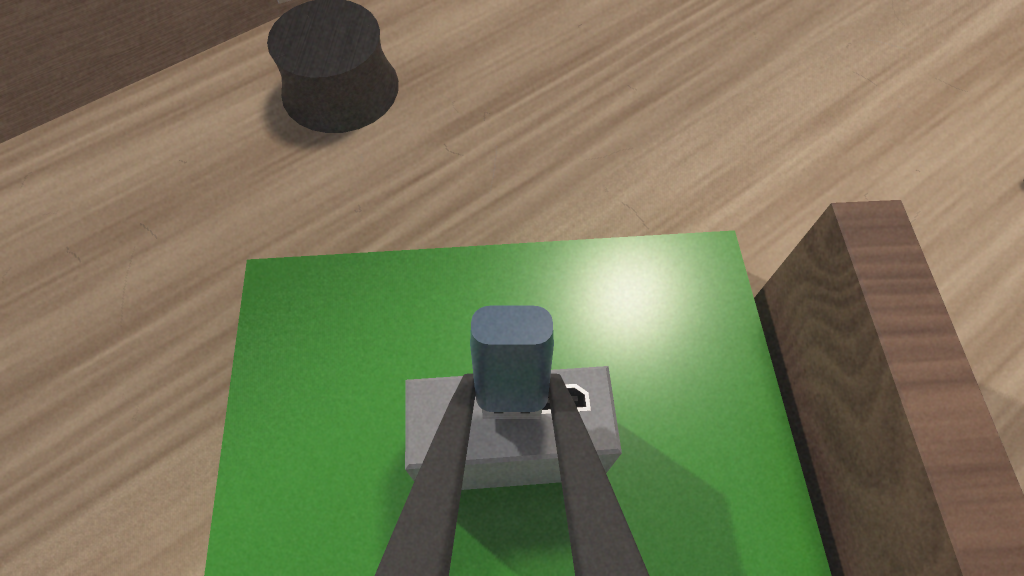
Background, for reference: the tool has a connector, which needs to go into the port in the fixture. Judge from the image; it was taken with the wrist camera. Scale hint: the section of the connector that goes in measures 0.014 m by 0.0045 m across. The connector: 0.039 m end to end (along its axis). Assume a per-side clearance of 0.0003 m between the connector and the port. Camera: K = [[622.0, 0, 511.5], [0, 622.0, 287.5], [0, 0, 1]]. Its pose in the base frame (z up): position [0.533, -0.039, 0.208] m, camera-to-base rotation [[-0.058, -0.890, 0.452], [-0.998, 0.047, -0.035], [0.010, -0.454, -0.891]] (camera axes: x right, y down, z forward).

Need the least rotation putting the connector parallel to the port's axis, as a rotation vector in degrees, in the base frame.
[0, -8, 0]
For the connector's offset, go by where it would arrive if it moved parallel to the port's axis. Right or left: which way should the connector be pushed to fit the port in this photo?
It should be pushed to the right.
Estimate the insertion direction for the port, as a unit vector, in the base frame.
[0.00, 0.00, -1.00]
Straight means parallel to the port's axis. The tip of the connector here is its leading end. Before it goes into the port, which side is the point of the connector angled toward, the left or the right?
It's angled toward the right.
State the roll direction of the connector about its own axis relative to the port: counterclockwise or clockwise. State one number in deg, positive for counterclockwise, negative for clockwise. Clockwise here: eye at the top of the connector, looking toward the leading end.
-4
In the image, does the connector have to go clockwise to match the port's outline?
No.
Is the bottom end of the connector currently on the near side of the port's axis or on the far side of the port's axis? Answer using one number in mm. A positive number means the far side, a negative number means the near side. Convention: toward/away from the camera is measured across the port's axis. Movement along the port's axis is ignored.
-5.4
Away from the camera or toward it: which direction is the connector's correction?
Away from the camera.
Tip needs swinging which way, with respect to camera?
Away from the camera.
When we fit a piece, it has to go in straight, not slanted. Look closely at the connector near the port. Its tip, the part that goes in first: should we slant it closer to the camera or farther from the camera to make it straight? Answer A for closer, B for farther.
B
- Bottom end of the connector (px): [512, 410]
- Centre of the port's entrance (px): [555, 398]
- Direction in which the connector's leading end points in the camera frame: [0.00, 0.58, 0.82]
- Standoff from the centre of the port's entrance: 2.6 mm
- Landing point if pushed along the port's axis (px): [511, 413]
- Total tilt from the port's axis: 8°
